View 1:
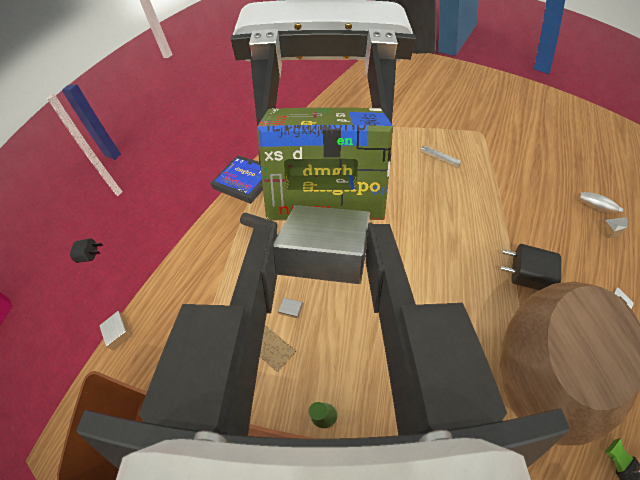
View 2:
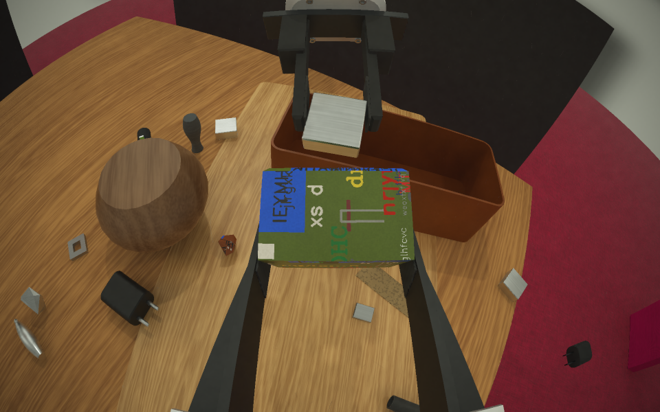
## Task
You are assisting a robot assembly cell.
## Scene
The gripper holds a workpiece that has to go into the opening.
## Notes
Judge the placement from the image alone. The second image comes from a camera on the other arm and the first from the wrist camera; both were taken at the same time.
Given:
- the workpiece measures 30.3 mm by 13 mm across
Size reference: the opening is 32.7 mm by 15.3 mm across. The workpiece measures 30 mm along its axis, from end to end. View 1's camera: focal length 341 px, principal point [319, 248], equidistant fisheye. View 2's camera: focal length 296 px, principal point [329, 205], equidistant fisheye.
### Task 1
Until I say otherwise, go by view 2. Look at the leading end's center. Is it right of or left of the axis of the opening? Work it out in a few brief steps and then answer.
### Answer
Leading end at [330, 148], opening at [339, 184]
Gap along the axis ≈ 23.6 mm
Pushed straight in, it lands at [330, 191]
Its miss has a component of 9.0 px left
Scale that way ≈ 2.06 px/mm
Offset = 9.0 / 2.06 = 4.4 mm
=> left
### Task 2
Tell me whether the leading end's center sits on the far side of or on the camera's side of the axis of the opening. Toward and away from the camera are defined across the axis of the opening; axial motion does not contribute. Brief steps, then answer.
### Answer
View 2: leading end at [330, 148], opening at [339, 184]
View 1: leading end at [331, 221], opening at [321, 174]
Let g be the gap along the axis, d the offset away from view 2's camera, and s the offset to the right in view 2
s ≈ -4.3 mm
In view 2 it looks 18.9 mm out along the axis: 0.94 g - 0.33 d - 0.01 s = 18.9
In view 1 it looks 19.0 mm out along the axis: 0.4 g + 0.92 d - 0.01 s = 19.0
Solving: g = 23.7 mm, d = 10.3 mm
=> far side
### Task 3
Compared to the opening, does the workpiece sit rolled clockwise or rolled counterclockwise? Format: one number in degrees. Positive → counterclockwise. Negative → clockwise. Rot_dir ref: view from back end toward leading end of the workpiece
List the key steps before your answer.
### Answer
Across its leading end, its midline runs from [303, 144] to [357, 153]
Matched to the opening, that would run from [303, 144] to [357, 153]
So it's rolled about 0°
=> 0
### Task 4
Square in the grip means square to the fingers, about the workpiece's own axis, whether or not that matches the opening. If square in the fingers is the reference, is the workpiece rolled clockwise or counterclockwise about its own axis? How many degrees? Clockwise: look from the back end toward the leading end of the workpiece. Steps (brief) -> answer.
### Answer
Across its leading end, its midline runs from [303, 144] to [357, 153]
Square in the fingers, that would run from [303, 144] to [357, 153]
So it's rolled about 0°
=> 0°
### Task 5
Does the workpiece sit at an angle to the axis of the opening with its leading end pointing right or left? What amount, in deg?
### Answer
left, 11°
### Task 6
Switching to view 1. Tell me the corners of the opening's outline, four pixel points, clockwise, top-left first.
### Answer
[283, 159], [358, 158], [356, 189], [285, 190]
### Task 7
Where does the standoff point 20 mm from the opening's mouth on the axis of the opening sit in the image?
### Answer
[321, 194]
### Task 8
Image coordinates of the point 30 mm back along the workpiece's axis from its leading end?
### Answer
[316, 265]
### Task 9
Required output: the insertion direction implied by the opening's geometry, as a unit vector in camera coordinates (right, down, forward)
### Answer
[0.00, -0.59, 0.81]
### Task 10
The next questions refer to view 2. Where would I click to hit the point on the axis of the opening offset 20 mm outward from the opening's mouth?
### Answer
[338, 146]
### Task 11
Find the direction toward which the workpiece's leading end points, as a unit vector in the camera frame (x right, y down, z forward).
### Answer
[-0.19, 0.96, -0.22]
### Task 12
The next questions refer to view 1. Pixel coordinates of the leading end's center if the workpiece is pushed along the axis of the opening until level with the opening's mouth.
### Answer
[330, 195]
